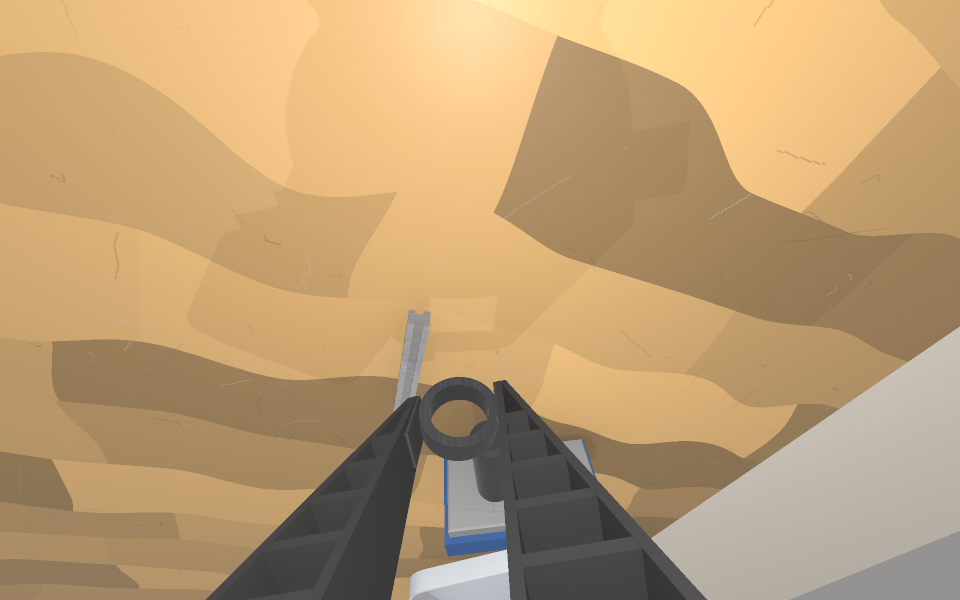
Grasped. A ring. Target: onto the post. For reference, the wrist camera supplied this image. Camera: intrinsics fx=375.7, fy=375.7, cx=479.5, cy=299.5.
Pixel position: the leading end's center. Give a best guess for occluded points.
[459, 424]
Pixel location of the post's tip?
[489, 435]
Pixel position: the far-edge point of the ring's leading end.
[456, 392]
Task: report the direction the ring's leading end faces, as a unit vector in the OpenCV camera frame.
[-0.04, 0.75, 0.66]
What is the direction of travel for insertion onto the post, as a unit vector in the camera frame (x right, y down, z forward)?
[0.08, 0.79, 0.61]
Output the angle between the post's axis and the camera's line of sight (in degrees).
33°
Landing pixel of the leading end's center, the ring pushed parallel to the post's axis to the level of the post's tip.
[467, 468]
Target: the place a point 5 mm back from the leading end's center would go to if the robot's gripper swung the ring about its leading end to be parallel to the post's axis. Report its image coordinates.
[457, 415]
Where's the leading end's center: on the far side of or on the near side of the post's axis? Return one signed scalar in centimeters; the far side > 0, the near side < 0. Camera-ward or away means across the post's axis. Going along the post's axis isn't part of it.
-1.29
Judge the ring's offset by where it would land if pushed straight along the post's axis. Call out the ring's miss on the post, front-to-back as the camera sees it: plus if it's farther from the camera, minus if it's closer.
-12.9 mm
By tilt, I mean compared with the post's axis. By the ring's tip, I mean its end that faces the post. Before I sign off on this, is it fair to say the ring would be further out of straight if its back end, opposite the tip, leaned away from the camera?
No
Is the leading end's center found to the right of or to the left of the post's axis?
Left
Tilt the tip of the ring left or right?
Right
